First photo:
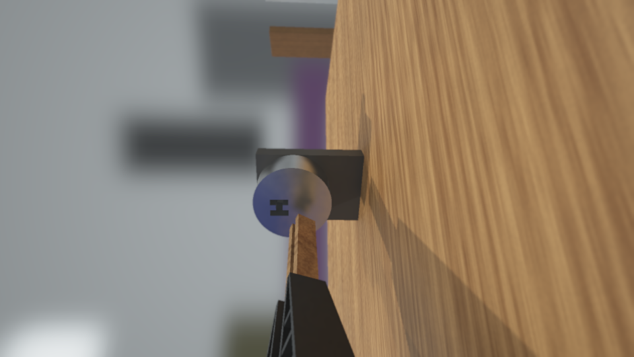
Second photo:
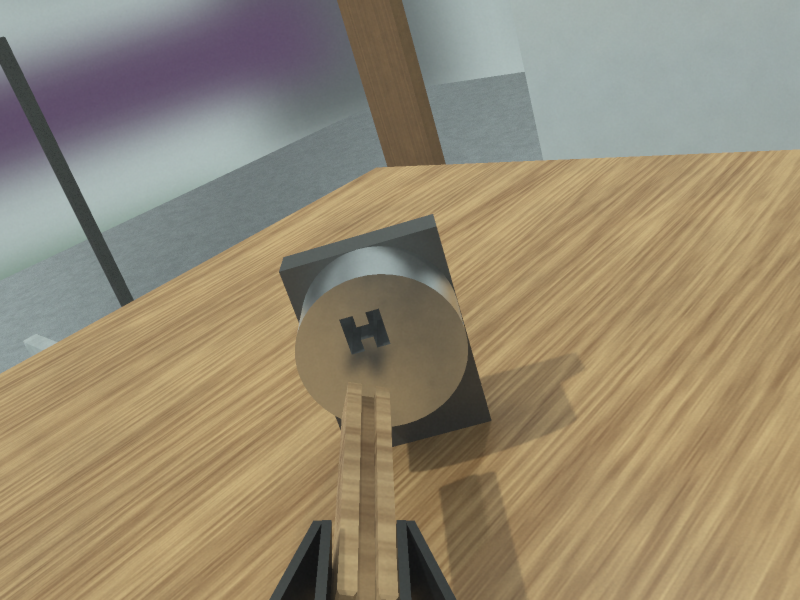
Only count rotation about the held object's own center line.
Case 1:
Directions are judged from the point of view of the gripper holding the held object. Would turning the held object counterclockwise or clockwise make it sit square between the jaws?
counterclockwise
